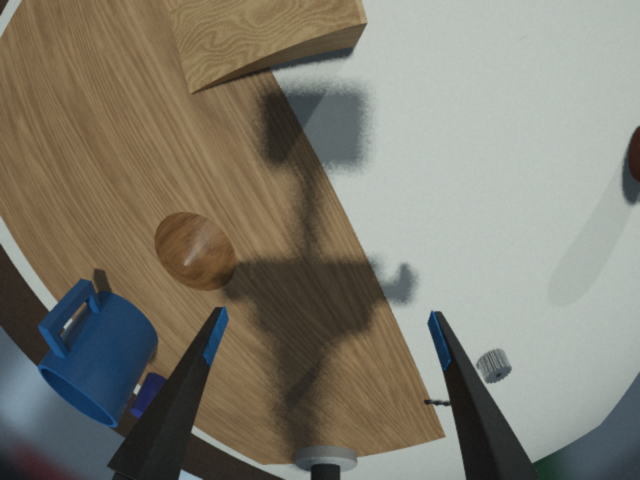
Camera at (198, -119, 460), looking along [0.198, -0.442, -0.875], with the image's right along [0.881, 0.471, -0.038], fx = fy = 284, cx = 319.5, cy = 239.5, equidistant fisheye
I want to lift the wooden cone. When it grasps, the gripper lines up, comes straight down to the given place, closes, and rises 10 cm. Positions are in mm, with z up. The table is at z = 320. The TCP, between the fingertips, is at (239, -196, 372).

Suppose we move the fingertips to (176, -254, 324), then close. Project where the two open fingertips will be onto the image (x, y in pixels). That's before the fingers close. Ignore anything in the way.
(147, 277) and (267, 285)

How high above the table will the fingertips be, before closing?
4 mm

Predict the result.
It slips out as the fingers close.

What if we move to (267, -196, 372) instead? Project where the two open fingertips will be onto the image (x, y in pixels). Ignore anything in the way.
(284, 336) and (468, 333)

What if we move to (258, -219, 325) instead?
(265, 296) and (407, 298)
